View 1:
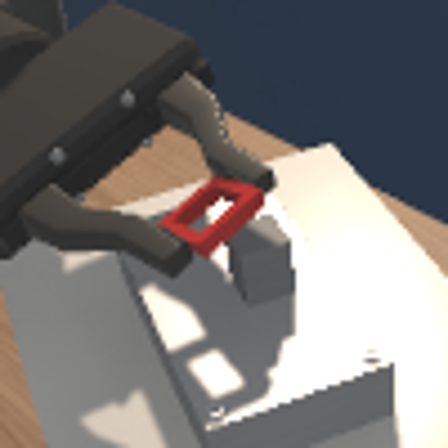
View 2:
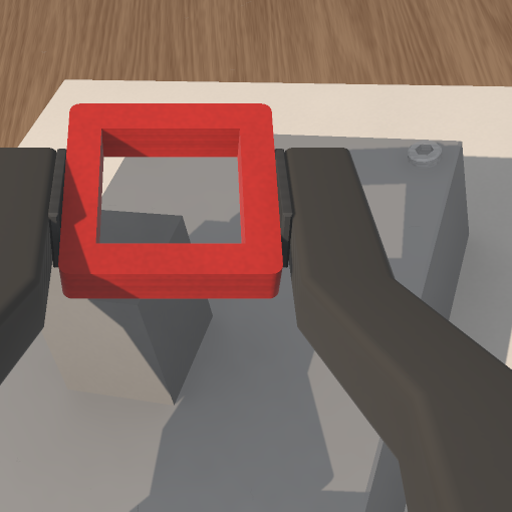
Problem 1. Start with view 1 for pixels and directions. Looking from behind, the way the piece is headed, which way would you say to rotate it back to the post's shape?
Clockwise.
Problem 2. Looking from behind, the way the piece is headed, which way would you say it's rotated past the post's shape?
Counterclockwise.
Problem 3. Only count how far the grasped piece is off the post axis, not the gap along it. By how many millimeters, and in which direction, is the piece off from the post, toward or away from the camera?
3.1 mm toward the camera
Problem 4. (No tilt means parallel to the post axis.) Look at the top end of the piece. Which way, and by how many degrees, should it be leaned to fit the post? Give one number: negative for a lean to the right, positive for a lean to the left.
-19°
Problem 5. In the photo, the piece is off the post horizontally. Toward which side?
The left side
